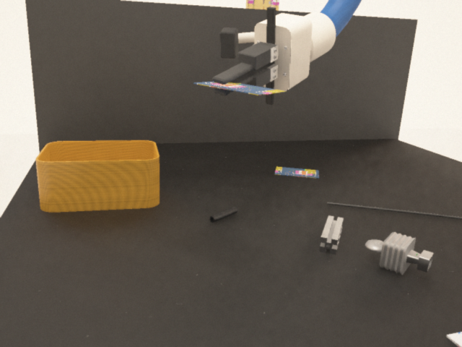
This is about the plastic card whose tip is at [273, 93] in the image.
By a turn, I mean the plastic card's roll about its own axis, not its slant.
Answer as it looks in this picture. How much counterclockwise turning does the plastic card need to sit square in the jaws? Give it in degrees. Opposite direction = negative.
17
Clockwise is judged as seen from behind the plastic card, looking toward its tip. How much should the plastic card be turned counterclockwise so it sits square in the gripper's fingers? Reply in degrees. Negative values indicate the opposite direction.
-17
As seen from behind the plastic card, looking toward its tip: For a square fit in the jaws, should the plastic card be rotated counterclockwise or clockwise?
clockwise
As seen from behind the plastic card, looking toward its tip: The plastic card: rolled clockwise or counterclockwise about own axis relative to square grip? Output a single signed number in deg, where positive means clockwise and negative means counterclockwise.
-17
